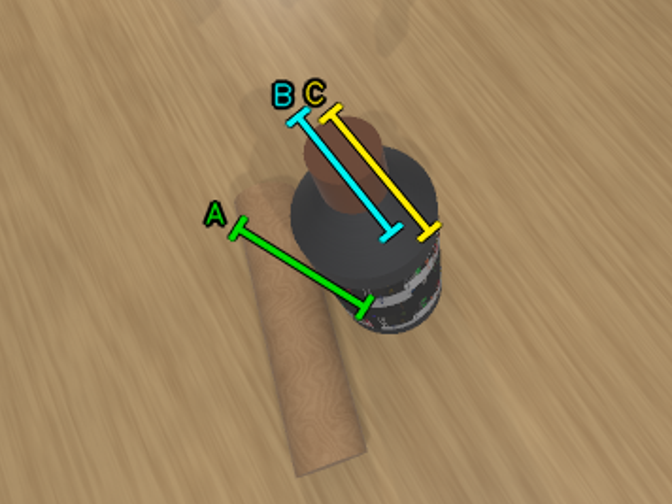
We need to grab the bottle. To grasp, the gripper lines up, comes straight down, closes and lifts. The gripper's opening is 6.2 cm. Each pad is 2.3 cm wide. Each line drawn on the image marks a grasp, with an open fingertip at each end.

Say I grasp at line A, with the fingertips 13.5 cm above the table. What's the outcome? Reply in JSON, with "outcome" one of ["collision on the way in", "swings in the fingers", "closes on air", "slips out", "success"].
{"outcome": "closes on air"}
